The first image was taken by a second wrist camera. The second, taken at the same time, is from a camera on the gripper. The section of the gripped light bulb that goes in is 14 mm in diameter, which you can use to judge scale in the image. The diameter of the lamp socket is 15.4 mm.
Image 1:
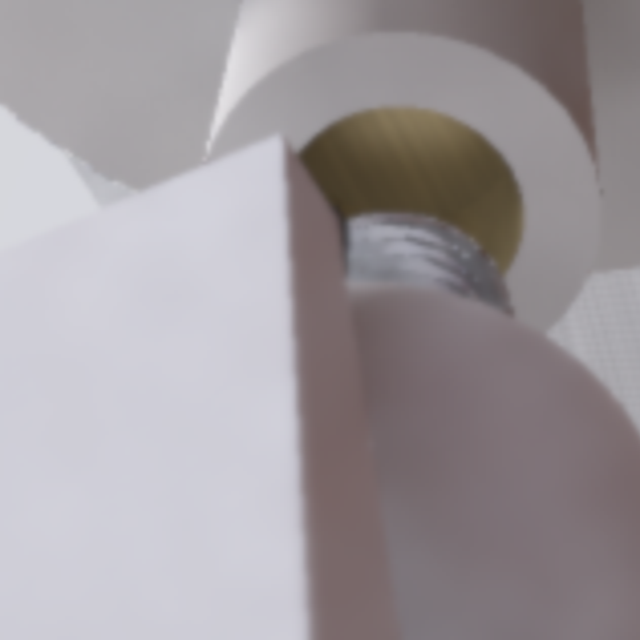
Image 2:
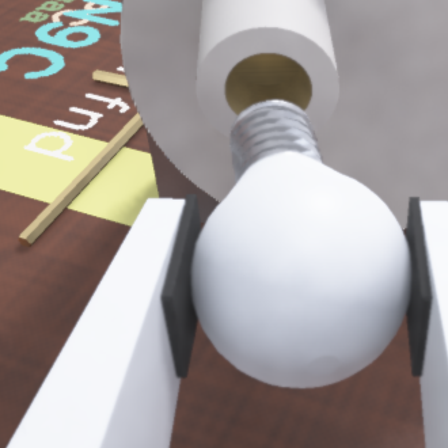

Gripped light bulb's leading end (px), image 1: (396, 318)
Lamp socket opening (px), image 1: (401, 217)
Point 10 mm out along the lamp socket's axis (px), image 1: (396, 298)
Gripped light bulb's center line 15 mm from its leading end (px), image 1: (383, 438)
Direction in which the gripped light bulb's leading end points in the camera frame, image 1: [-0.03, -0.45, 0.89]
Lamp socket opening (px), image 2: (268, 91)
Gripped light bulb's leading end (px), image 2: (271, 133)
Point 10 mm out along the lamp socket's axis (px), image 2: (270, 124)
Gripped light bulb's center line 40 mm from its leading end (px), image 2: (314, 327)
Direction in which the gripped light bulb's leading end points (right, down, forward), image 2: [-0.24, -0.68, 0.69]
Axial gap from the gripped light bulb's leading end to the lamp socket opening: 12 mm
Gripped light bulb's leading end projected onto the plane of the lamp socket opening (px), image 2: (268, 91)
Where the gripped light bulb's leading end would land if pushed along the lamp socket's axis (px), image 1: (403, 217)

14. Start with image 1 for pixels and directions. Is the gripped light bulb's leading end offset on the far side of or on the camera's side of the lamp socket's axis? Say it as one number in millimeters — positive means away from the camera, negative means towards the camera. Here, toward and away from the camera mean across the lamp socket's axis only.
0

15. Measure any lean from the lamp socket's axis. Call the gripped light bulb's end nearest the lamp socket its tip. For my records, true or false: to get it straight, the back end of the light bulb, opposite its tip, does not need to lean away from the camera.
False

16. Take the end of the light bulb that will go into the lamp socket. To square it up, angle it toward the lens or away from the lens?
Toward the lens
